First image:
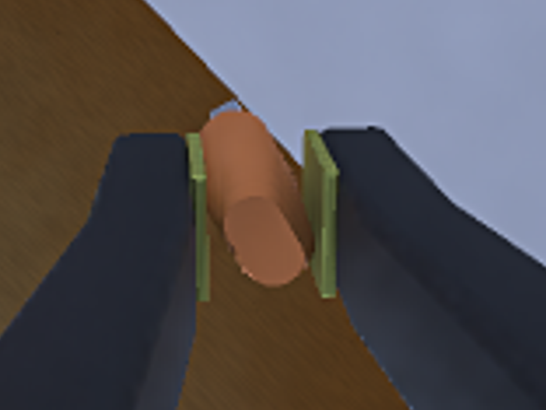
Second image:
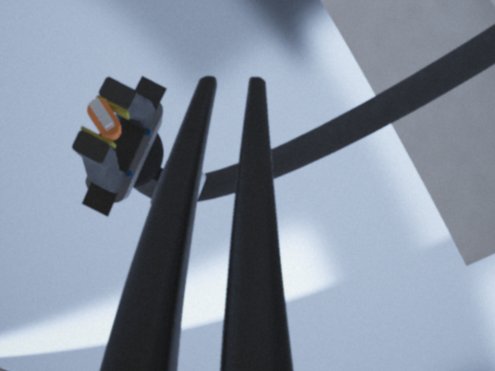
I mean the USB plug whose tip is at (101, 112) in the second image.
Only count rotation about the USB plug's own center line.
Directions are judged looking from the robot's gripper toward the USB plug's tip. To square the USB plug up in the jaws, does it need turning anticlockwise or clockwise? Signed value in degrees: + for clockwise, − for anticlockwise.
+29

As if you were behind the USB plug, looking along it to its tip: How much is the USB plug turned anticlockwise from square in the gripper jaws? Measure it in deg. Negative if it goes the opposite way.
+29

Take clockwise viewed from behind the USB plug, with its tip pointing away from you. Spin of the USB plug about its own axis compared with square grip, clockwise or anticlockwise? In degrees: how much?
Anticlockwise, 29°
